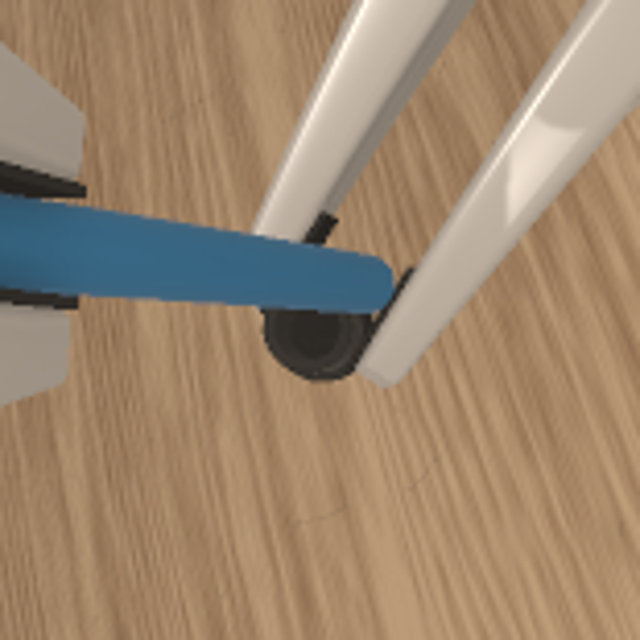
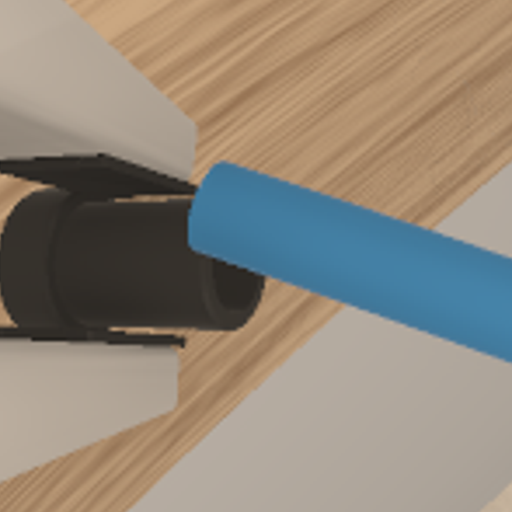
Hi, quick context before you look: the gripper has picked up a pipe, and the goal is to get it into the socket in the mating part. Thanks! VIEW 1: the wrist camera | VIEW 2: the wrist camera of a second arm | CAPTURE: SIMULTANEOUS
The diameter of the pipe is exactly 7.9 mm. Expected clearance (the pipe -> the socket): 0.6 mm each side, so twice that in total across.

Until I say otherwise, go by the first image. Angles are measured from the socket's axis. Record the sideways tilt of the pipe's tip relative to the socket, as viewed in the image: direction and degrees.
Right, 20°
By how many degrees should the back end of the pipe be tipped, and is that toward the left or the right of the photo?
20°, toward the right.
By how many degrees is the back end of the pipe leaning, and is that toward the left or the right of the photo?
20°, toward the left.
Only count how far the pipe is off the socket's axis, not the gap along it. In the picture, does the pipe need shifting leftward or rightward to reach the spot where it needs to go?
It needs shifting leftward.
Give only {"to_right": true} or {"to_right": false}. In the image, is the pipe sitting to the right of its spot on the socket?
{"to_right": true}
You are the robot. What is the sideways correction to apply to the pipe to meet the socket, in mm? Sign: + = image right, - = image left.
-8.4 mm
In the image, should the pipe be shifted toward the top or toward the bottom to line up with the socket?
Toward the bottom
